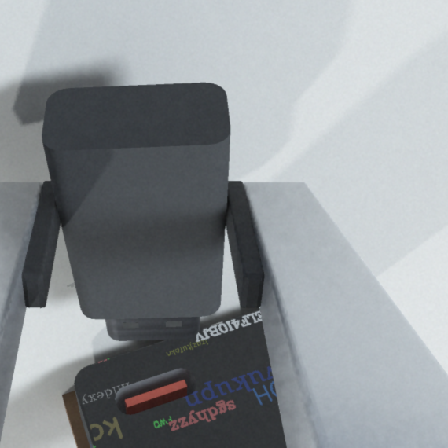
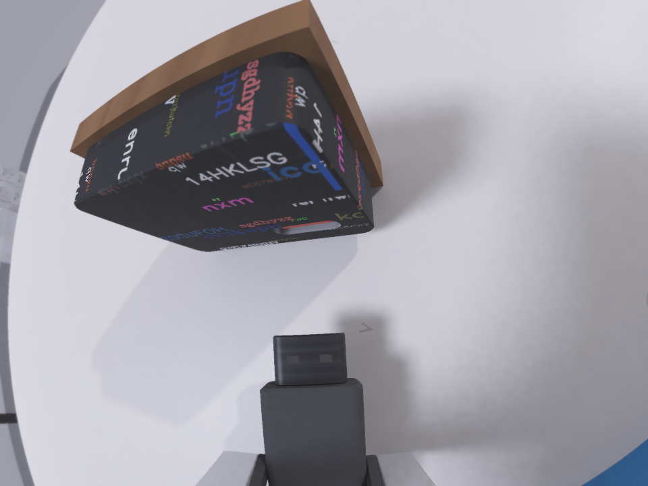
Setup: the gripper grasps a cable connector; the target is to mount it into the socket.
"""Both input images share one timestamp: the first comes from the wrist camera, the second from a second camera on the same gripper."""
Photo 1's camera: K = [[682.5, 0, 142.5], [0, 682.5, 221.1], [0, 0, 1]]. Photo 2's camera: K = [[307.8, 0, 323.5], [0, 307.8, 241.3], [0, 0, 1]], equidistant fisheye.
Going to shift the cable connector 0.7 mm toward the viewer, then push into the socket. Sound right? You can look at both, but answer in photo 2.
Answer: Not yet. That move goes the wrong way. Turn the cable connector 20 deg anticlockwise, as seen from its tail end. Shift the cable connector 0.7 mm away from the viewer. Then slide it straight in.
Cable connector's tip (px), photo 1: (153, 326)
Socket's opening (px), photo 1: (156, 391)
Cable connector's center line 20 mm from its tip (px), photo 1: (146, 243)
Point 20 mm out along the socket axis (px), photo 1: (154, 327)
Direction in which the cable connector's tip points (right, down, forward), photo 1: [0.05, 0.64, 0.77]
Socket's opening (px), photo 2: (306, 228)
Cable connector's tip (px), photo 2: (308, 334)
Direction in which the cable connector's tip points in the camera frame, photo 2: [-0.05, -0.96, 0.28]
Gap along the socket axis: 21.2 mm
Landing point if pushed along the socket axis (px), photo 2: (306, 227)
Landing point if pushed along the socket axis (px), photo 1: (155, 394)
